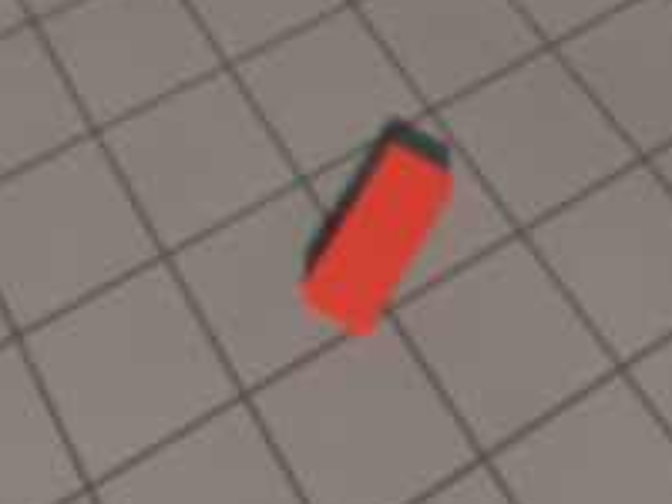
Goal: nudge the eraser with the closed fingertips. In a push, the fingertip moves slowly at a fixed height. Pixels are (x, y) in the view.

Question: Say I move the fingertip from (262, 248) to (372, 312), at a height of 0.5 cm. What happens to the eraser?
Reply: It slides, and turns counterclockwise by about 50° (seen from above).
